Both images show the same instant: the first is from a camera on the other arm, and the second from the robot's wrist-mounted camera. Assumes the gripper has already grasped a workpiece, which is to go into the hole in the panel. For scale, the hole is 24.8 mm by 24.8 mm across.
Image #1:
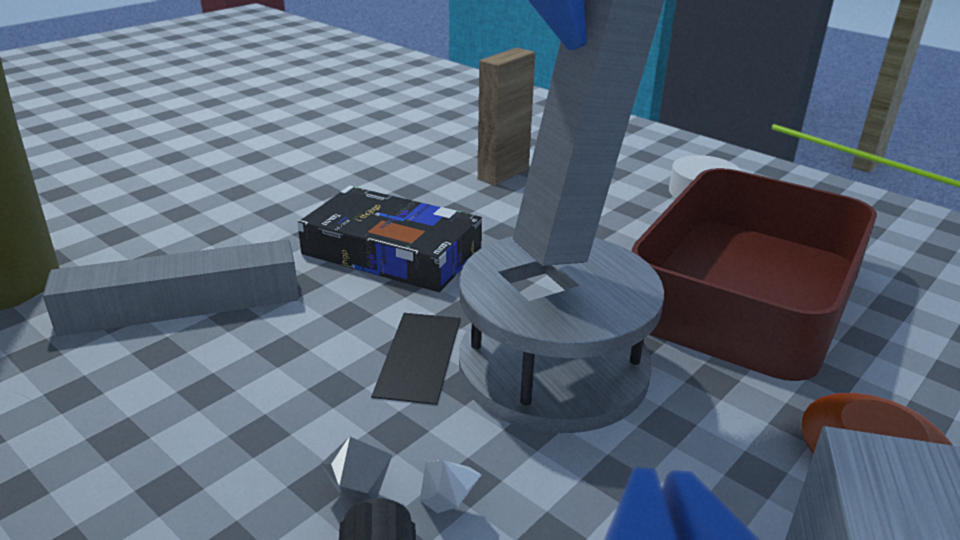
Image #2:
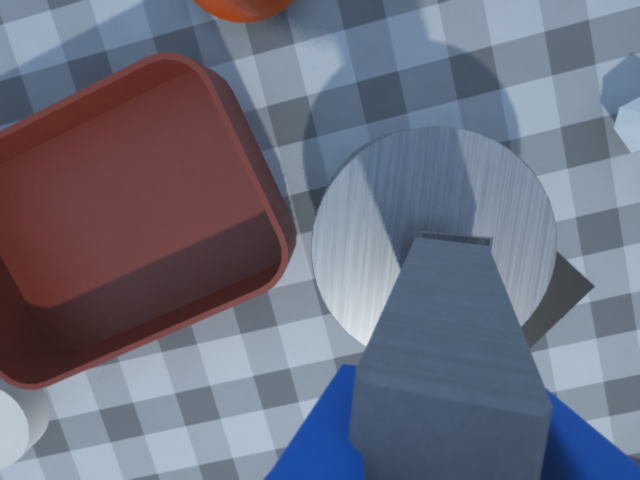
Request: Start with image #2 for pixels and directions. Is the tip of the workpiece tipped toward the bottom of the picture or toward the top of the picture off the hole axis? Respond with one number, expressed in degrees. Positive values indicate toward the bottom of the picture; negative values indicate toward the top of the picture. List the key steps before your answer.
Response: Tip at (447, 275)
50 mm back along its center line: (445, 319)
If it were straight, that would be at (486, 326)
The difference has a component of 5.0 px toward the top of the picture
At about 3.82 px/mm, that's 5.0 / 3.82 = 1.3 mm
Its back end leans asin(1.3 / 50) = 1° that way, so its tip points toward the bottom of the picture
Final answer: 1
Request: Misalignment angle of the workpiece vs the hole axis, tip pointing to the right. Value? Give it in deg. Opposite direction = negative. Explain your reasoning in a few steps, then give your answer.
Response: Tip at (447, 275)
50 mm back along its center line: (445, 319)
If it were straight, that would be at (486, 326)
The difference has a component of 40.7 px to the left
At about 4.06 px/mm, that's 40.7 / 4.06 = 10.0 mm
Its back end leans asin(10.0 / 50) = 12° that way, so its tip points to the right
Final answer: 12
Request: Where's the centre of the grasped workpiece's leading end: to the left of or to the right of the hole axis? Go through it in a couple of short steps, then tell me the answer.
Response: Tip at (447, 275), hole at (452, 269)
Gap along the axis ≈ 12.4 mm
Pushed straight in, it lands at (440, 266)
Its miss has a component of 11.9 px to the left
Scale that way ≈ 2.75 px/mm
Offset = 11.9 / 2.75 = 4.3 mm
Final answer: left
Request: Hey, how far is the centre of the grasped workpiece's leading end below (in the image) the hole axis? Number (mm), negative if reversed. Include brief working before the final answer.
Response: Tip at (447, 275), hole at (452, 269)
Gap along the axis ≈ 12.4 mm
Pushed straight in, it lands at (440, 266)
Its miss has a component of 2.5 px toward the top of the picture
Scale that way ≈ 2.65 px/mm
Offset = 2.5 / 2.65 = 0.9 mm
Final answer: -0.9
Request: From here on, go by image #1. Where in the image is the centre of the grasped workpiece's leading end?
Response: (549, 252)
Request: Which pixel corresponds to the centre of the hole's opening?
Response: (538, 278)
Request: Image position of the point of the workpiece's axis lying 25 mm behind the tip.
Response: (563, 199)
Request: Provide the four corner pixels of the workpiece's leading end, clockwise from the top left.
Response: (515, 242), (555, 240), (583, 262), (542, 265)
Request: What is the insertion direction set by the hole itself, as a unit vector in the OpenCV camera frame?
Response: [-0.02, 0.85, 0.53]
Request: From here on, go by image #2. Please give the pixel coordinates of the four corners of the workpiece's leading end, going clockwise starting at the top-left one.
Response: (418, 240), (484, 248), (475, 310), (411, 301)
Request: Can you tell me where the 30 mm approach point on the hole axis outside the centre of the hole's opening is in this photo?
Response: (472, 292)
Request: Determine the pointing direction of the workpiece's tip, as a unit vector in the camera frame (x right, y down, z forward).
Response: [0.25, -0.16, 0.96]
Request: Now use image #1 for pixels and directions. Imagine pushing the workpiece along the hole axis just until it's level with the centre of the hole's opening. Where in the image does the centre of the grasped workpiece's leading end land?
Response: (547, 276)
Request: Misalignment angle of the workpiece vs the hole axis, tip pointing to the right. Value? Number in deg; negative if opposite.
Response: -10
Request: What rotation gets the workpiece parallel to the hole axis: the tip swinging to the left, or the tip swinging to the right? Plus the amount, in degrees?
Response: 10° right
